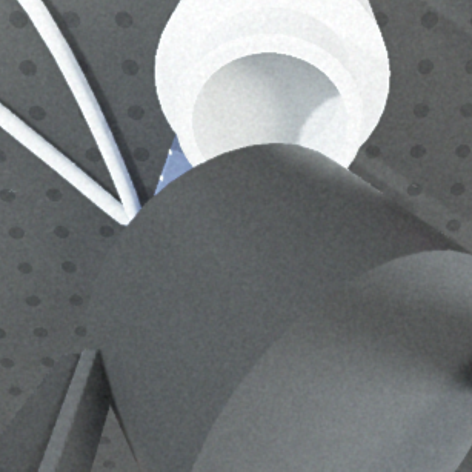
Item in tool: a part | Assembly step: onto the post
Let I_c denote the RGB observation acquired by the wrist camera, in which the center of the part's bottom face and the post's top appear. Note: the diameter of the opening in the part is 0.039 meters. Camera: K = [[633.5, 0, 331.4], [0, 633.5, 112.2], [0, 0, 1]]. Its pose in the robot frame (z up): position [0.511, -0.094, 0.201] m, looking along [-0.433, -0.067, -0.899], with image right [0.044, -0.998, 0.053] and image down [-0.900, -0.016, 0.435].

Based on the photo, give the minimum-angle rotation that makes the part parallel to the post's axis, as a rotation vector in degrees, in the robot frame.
[-32, -3, 0]
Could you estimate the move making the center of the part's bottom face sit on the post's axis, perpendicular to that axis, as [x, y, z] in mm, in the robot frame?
[5.1, -2.4, 0.0]
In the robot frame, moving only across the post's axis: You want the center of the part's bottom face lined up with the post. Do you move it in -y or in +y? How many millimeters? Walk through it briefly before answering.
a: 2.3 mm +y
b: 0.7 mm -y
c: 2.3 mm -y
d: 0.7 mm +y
Move right ≈ 1.9 mm, along [-0.08, -1.00, 0.00]
Move away from the camera ≈ -5.3 mm, along [-1.00, 0.08, 0.00]
y: 1.9 × -1.0 + -5.3 × 0.08 = -2.3 mm
Answer: c
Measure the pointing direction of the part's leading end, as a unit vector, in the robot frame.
[-0.05, 0.52, -0.85]
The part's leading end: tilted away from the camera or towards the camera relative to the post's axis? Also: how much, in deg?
away, 6°
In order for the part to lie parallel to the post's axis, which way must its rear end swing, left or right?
left
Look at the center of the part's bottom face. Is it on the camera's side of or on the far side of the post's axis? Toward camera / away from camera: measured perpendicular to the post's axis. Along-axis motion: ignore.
far side
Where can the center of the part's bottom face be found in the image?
(244, 284)
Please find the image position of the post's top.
(270, 125)
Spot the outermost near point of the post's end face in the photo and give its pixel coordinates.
(278, 39)
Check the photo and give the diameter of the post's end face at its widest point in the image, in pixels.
182 px
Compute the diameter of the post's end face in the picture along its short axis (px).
161 px
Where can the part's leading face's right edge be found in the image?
(364, 251)
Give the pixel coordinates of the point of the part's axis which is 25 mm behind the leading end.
(346, 402)
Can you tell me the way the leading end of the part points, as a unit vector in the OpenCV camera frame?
[-0.57, -0.33, 0.75]
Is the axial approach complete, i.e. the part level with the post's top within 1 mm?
no
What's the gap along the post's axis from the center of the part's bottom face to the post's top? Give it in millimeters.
40.4 mm
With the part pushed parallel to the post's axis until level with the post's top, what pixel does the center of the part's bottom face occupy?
(258, 147)
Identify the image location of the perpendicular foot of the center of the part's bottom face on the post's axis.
(260, 256)
